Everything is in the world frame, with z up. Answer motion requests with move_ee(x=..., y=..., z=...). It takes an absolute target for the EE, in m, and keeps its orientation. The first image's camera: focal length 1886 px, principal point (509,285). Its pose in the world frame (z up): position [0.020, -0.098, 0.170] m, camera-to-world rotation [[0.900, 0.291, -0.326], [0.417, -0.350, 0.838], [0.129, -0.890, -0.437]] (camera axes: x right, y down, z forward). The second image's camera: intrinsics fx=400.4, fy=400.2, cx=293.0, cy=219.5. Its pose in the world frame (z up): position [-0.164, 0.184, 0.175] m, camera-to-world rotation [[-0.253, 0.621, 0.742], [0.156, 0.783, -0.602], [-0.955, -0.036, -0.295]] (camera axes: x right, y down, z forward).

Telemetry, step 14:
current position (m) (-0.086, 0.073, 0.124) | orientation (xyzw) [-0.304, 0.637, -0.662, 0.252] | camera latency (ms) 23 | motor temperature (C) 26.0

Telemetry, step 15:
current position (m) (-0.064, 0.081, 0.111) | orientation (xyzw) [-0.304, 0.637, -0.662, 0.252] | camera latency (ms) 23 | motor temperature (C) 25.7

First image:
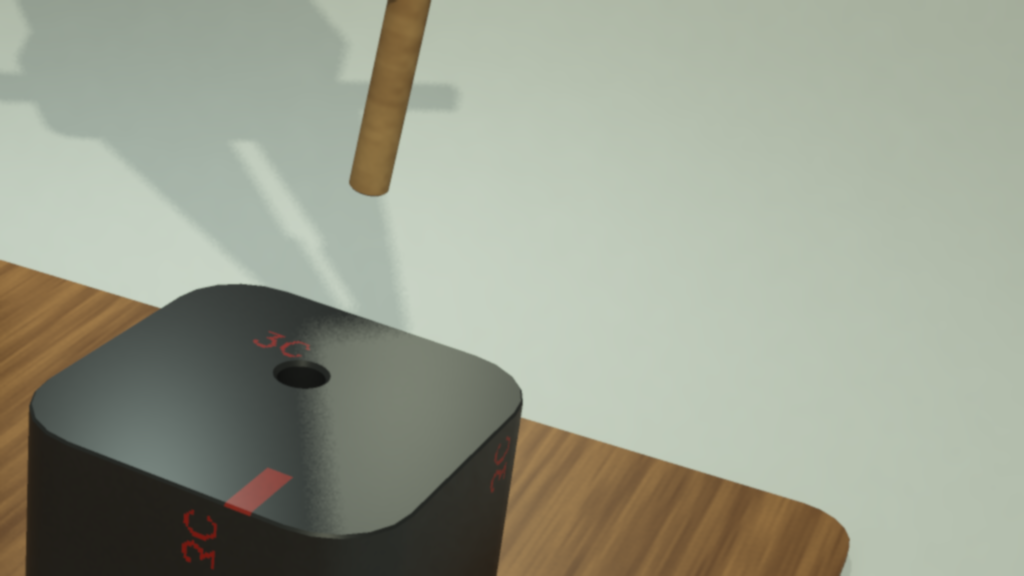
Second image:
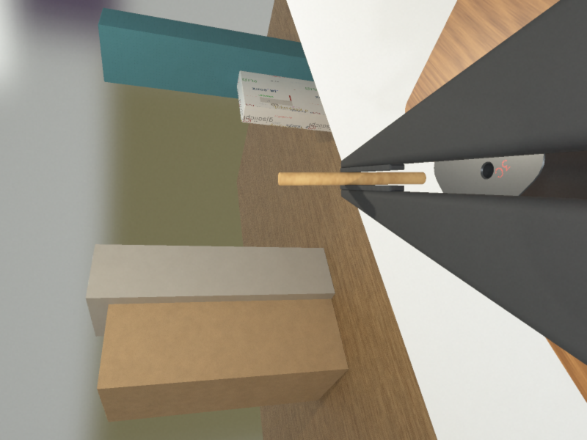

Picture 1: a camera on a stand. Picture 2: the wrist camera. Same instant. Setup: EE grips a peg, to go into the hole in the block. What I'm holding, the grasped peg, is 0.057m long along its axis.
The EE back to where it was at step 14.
move_ee(x=-0.086, y=0.073, z=0.124)
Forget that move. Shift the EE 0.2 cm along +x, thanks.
move_ee(x=-0.062, y=0.081, z=0.111)
